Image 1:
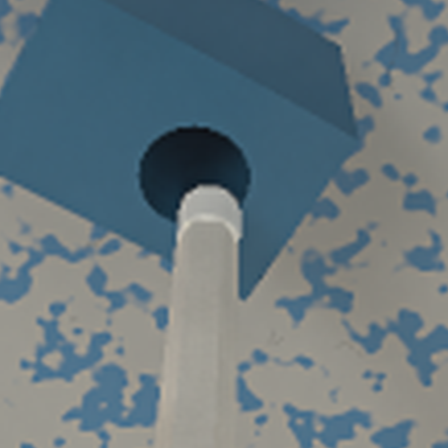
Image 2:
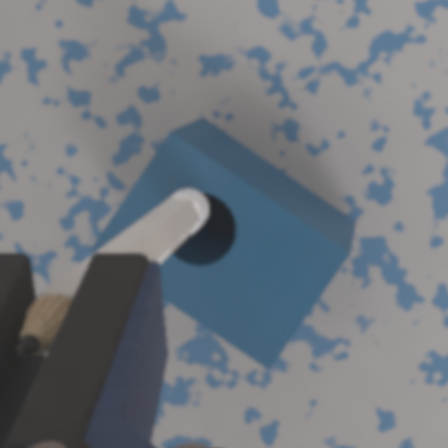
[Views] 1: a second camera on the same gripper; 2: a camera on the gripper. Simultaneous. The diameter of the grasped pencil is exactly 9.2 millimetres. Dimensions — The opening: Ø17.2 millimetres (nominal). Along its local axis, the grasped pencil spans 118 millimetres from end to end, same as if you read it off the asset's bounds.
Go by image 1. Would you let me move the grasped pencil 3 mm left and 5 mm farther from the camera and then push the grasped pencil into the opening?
Not yet. That move goes the wrong way. Move the grasped pencil 3 mm left and 5 mm closer to the camera. Then guide it straight in.
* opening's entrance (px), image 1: (194, 177)
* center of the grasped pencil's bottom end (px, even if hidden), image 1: (209, 210)
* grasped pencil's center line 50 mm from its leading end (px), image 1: (198, 390)
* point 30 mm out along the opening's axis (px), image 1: (185, 270)
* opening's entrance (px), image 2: (199, 229)
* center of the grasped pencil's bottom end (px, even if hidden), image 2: (189, 208)
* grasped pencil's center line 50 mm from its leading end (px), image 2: (140, 249)
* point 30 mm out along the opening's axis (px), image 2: (174, 254)
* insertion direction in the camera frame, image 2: [0.00, -0.07, 1.00]
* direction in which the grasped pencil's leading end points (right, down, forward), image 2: [0.00, -0.07, 1.00]
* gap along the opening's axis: 1 mm
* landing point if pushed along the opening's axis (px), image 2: (190, 207)
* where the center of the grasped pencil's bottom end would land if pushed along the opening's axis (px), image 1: (210, 205)
